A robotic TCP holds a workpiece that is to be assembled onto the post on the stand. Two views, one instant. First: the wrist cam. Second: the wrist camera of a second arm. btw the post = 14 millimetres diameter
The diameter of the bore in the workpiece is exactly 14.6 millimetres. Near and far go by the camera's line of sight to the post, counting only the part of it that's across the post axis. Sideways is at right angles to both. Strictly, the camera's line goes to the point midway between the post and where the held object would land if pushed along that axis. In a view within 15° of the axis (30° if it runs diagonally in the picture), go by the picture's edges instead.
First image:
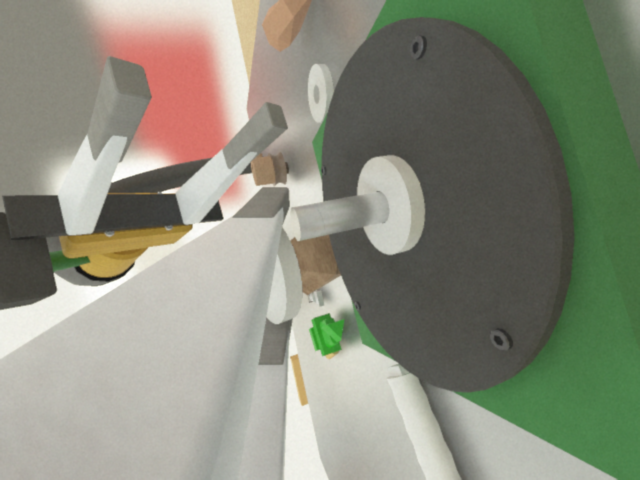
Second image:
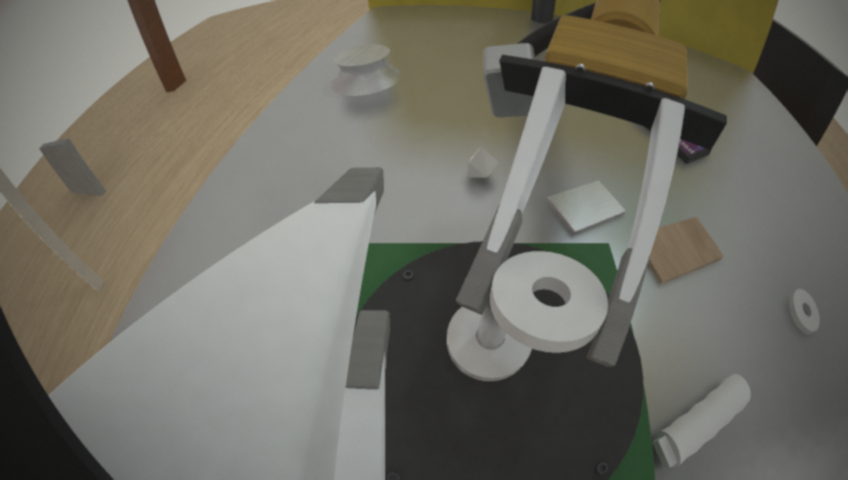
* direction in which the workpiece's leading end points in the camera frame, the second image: [0.01, 0.78, 0.63]
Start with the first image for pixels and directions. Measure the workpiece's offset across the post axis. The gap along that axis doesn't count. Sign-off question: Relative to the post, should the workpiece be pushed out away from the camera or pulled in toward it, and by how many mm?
In toward the camera, 6.5 mm
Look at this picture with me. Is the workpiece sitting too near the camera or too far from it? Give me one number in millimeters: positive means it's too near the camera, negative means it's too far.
-6.5 mm
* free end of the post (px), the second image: (502, 298)
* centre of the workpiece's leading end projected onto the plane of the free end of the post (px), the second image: (541, 315)
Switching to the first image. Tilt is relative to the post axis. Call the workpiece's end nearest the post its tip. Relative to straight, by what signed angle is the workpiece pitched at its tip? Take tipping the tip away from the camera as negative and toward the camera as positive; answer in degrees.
-14°
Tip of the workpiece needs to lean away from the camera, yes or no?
No
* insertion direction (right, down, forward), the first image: [0.93, -0.21, 0.30]
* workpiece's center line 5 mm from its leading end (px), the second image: (550, 294)
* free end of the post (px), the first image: (295, 224)
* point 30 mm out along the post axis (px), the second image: (514, 255)
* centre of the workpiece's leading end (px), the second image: (547, 303)
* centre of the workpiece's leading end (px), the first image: (276, 267)
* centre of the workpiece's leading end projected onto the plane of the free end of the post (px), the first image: (299, 261)
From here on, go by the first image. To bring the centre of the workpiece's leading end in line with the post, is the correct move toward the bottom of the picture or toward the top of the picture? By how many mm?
15.7 mm up
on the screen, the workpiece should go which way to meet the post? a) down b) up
b
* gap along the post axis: 10.1 mm
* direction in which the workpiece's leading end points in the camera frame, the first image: [0.83, -0.20, 0.51]
